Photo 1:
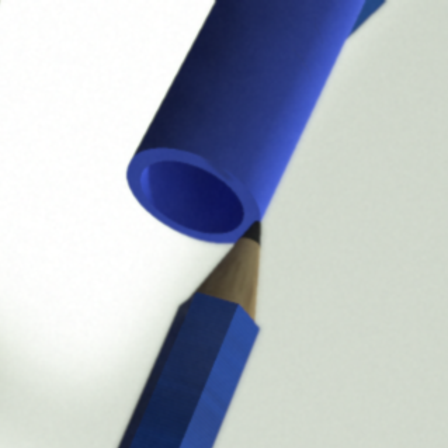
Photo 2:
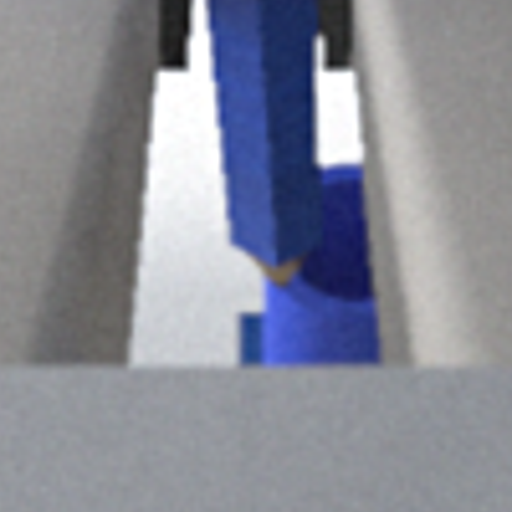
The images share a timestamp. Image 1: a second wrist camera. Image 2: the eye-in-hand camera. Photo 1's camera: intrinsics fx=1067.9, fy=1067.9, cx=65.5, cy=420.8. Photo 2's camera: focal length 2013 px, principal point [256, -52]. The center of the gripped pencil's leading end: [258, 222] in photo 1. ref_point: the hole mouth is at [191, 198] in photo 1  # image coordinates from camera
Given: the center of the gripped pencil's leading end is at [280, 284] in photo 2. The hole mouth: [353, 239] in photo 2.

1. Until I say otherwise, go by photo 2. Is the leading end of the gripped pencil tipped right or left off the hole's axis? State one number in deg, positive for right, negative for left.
2.3
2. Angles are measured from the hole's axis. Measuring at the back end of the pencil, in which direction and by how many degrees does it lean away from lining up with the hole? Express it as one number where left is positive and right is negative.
+2.3°
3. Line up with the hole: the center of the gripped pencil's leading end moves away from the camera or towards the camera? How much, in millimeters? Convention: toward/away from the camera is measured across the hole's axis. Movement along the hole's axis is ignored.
Away, 5.8 mm
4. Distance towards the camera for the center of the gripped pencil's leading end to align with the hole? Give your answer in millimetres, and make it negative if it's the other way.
-5.8
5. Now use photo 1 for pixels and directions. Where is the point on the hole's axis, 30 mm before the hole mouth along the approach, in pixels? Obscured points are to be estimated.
[80, 422]
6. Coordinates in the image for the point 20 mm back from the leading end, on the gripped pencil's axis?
[193, 379]
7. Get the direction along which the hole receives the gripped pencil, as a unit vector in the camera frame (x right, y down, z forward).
[0.43, -0.85, 0.32]
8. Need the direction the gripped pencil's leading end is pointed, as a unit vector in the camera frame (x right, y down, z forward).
[0.39, -0.87, 0.31]
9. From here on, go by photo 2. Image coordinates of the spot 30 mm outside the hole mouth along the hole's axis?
[367, 66]
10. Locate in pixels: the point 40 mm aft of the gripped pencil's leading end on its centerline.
[263, 43]
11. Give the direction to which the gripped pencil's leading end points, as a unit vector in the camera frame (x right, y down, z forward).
[0.04, 0.59, 0.81]
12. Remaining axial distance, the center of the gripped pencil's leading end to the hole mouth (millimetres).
1.5 mm
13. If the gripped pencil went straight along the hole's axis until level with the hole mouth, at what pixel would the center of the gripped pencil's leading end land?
[280, 292]
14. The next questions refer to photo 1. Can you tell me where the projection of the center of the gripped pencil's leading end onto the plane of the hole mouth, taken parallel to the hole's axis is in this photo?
[263, 212]
